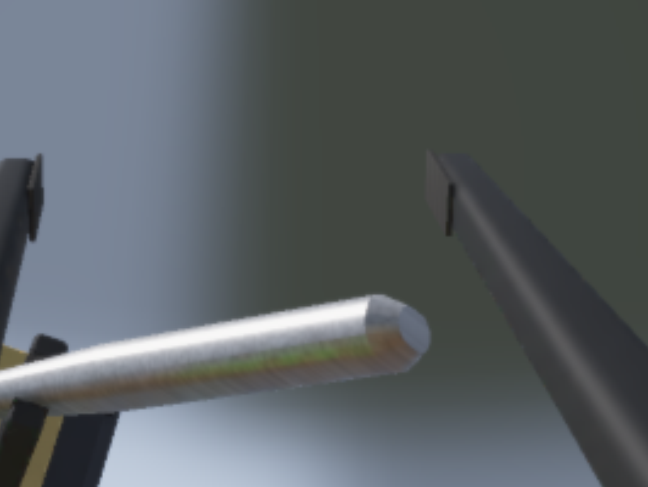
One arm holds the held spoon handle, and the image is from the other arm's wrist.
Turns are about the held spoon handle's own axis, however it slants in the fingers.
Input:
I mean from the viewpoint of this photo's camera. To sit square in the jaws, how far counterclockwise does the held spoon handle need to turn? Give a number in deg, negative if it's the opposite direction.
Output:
-5
